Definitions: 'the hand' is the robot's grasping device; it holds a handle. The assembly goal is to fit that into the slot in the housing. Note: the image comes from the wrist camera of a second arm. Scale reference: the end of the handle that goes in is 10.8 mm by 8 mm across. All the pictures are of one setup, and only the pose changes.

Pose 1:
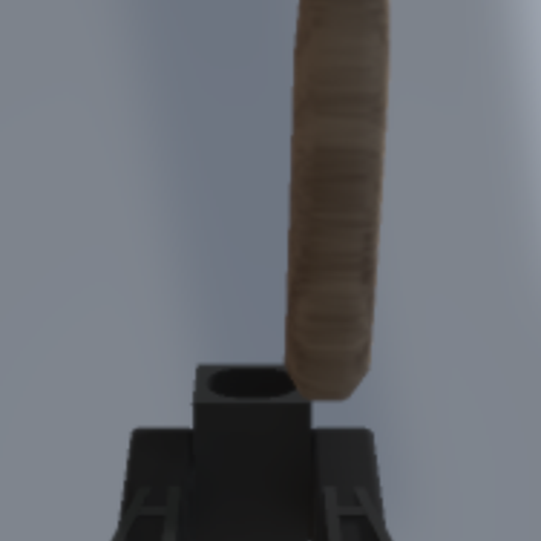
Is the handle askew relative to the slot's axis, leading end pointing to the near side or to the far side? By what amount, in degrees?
far side, 1°
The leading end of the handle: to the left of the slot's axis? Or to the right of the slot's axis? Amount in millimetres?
right, 10 mm
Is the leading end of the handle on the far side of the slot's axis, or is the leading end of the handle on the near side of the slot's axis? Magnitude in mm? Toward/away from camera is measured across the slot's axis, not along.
near side, 10 mm
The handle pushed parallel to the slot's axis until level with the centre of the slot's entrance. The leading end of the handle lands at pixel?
[324, 415]
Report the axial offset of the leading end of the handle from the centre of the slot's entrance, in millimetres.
3 mm

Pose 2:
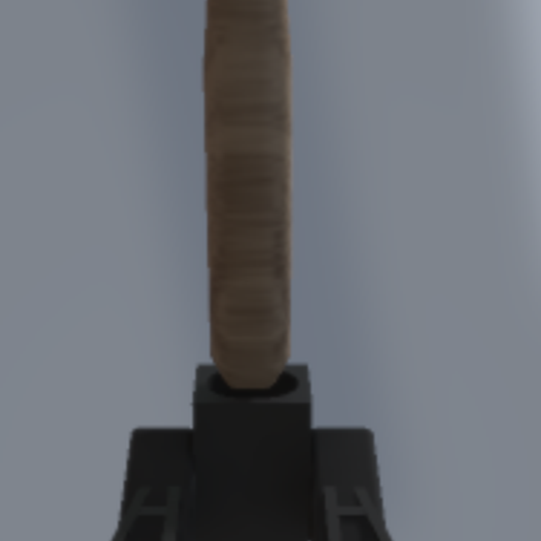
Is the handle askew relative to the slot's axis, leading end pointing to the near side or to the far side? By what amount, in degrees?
0°
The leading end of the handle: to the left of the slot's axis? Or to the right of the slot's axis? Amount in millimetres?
0 mm
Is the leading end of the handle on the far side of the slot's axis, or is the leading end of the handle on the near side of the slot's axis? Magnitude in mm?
0 mm
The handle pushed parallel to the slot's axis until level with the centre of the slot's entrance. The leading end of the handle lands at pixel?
[250, 382]
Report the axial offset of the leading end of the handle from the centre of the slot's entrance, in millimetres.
0 mm

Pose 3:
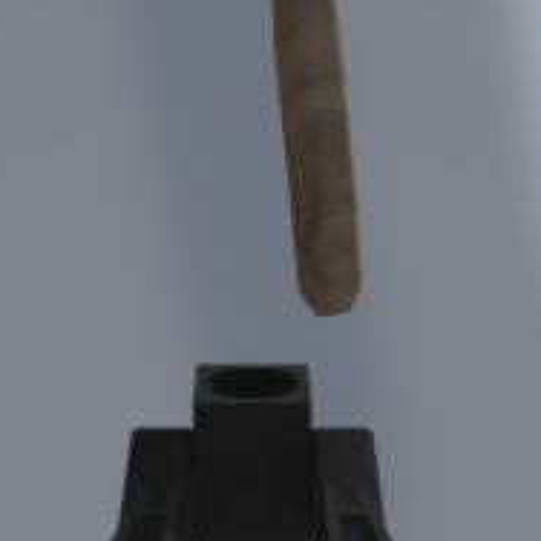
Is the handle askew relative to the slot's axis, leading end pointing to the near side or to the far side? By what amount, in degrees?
near side, 4°
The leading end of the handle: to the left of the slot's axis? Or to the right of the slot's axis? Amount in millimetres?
right, 12 mm
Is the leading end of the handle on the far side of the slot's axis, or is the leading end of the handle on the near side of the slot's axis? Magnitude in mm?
far side, 27 mm
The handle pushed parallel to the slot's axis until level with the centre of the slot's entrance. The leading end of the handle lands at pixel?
[332, 313]
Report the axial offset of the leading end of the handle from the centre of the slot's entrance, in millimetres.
1 mm
